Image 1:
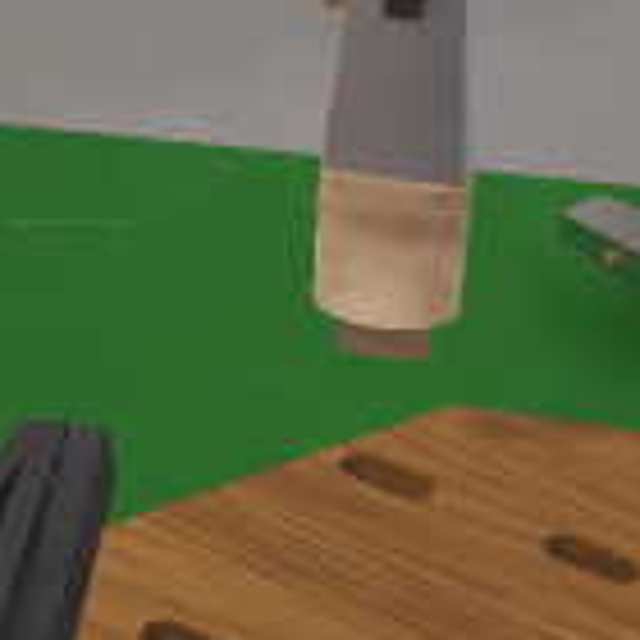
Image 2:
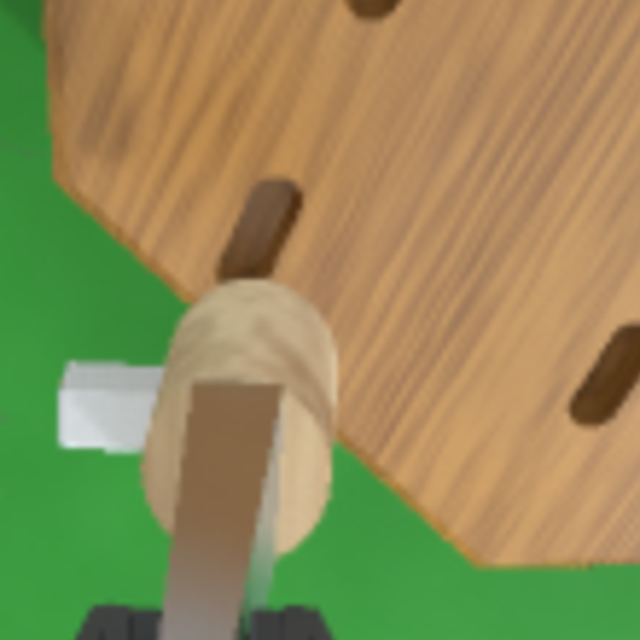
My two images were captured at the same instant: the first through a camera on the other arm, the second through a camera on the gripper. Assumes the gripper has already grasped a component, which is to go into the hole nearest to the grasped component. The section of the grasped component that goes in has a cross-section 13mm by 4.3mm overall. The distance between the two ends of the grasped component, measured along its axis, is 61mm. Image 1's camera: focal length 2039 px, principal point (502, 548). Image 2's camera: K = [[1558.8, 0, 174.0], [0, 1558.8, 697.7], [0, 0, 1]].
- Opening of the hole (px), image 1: (386, 476)
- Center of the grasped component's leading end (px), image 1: (382, 350)
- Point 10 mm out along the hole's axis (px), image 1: (390, 416)
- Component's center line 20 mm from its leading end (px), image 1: (393, 210)
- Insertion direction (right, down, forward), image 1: [-0.09, 0.80, 0.60]
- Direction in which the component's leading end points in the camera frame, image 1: [-0.10, 0.86, 0.50]
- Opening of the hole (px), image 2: (258, 238)
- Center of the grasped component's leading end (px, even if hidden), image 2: (258, 338)
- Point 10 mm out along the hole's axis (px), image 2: (262, 278)
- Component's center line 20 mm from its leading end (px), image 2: (240, 441)
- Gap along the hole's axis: 20.0 mm
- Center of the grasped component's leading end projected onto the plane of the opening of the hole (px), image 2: (250, 253)
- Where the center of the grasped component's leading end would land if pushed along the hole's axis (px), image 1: (375, 471)

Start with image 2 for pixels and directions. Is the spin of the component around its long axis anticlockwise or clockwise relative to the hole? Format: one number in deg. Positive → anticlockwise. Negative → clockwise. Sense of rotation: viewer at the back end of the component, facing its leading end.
22

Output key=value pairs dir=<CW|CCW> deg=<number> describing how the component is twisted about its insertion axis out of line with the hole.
dir=CCW deg=22

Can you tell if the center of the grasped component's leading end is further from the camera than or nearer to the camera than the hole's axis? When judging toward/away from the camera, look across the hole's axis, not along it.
Further

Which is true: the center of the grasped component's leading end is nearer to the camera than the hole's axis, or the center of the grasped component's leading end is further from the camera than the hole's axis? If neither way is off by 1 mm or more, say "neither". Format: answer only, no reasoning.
Further

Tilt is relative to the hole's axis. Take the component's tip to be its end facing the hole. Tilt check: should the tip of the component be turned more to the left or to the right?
left

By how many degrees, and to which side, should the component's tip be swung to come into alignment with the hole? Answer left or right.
7 degrees, left
